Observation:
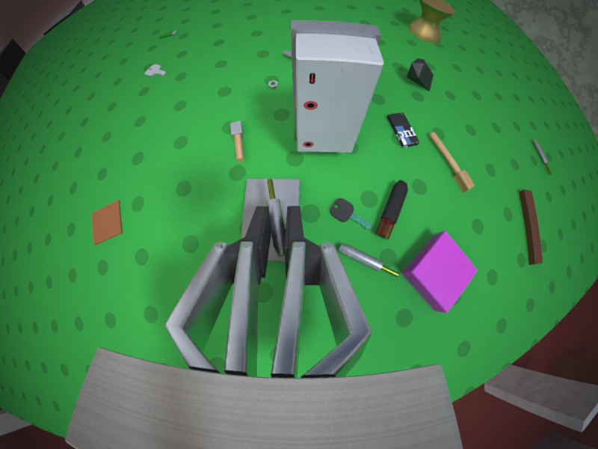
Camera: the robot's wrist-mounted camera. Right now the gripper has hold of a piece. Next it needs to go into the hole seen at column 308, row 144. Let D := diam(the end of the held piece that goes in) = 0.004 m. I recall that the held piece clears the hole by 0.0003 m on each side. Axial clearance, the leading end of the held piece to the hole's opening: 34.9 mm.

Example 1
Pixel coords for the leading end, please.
(269, 179)

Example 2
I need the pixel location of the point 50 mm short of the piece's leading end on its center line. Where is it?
(280, 246)

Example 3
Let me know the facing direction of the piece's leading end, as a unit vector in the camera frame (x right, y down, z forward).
[-0.19, -0.92, 0.34]

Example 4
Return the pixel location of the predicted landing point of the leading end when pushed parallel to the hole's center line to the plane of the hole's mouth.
(271, 139)

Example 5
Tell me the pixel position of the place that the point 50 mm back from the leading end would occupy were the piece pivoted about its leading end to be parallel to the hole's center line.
(267, 249)

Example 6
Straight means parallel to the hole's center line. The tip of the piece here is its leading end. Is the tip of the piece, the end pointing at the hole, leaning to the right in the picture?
No

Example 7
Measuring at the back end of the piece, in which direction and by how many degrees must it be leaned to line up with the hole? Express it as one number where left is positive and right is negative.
+11°

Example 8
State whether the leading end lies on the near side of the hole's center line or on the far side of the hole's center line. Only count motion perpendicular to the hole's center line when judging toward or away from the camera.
near side

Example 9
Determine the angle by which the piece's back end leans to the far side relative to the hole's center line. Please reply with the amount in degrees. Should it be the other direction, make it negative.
-7

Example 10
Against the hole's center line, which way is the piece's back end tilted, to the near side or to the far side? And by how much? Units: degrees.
near side, 7°
